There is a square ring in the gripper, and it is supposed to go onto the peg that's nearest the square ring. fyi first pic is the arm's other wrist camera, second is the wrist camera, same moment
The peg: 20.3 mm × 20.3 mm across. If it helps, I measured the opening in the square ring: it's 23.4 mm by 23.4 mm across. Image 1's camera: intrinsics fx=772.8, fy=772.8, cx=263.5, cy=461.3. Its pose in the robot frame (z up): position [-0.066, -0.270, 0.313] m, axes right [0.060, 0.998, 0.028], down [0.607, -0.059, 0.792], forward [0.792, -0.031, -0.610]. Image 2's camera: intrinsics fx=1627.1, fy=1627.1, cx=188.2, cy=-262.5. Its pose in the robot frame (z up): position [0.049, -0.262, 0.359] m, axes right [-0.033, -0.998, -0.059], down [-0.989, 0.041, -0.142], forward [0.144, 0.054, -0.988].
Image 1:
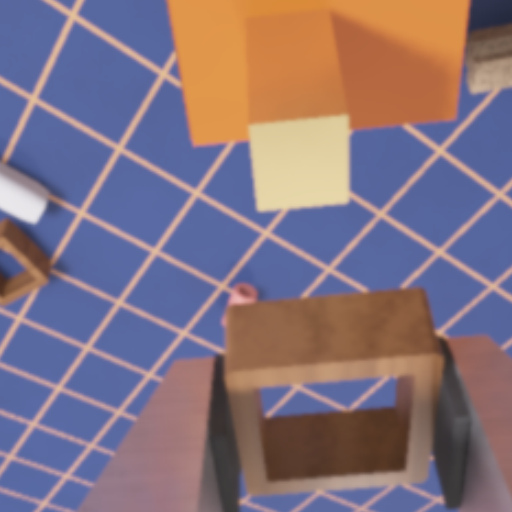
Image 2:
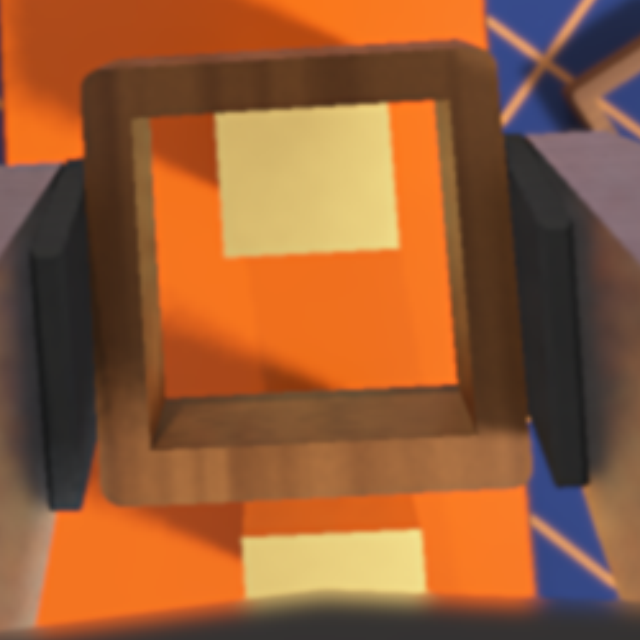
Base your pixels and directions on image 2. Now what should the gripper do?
It's lined up and straight, so guide it straight on.
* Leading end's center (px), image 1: [327, 365]
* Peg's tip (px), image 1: [300, 165]
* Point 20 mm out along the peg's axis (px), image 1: [306, 222]
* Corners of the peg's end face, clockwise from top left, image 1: [248, 125], [348, 115], [348, 202], [258, 211]
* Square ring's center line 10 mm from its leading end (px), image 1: [332, 410]
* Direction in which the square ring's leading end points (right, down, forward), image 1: [-0.03, -0.79, 0.61]
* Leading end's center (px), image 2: [300, 240]
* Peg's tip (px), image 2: [305, 163]
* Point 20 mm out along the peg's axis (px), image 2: [307, 185]
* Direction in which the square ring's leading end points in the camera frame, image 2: [0.06, 0.14, 0.99]
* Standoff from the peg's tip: 59 mm
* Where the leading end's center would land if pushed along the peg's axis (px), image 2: [295, 158]
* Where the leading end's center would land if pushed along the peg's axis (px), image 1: [305, 167]
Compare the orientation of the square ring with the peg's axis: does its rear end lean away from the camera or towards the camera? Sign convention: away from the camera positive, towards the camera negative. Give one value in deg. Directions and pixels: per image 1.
0
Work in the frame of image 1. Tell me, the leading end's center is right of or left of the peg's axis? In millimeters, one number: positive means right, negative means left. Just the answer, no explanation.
1
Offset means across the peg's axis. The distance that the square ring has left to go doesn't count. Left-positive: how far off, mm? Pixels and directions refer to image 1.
-1 mm
